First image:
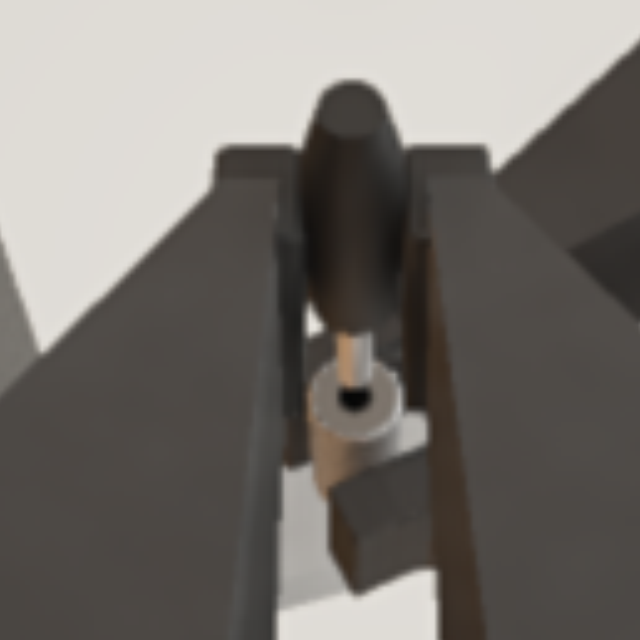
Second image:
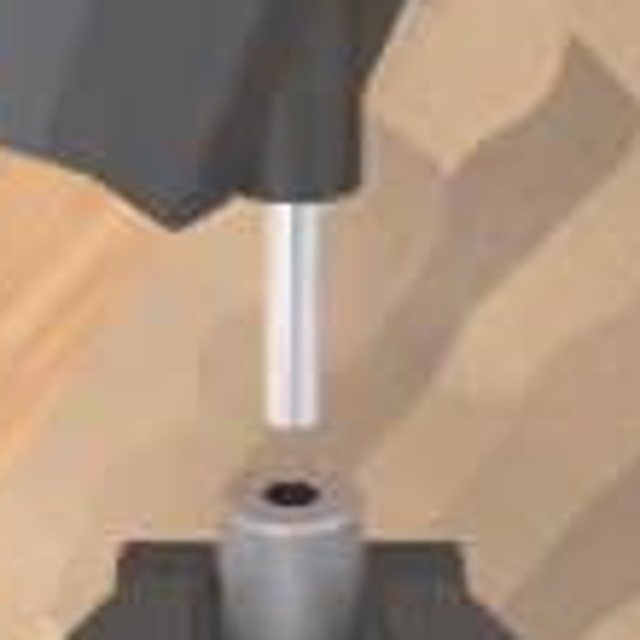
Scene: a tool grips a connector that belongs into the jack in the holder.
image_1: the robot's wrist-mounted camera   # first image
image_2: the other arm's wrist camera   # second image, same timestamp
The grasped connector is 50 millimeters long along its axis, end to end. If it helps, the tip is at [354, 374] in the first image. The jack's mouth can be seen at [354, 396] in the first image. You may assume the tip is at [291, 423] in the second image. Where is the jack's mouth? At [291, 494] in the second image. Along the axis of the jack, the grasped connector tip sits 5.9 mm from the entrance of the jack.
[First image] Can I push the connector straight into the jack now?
Yes. It's lined up and straight, so push it straight in.
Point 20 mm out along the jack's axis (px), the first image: [353, 314]
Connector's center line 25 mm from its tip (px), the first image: [353, 261]
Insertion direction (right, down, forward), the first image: [-0.01, 0.50, 0.87]
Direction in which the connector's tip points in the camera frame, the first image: [-0.01, 0.50, 0.87]
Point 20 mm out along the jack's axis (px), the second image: [292, 237]
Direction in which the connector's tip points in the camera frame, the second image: [0.00, 0.84, 0.55]
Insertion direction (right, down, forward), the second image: [0.00, 0.84, 0.55]
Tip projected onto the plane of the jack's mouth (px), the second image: [291, 494]
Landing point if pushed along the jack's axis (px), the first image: [354, 396]
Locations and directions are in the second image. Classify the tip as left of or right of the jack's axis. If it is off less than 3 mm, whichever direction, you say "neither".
neither
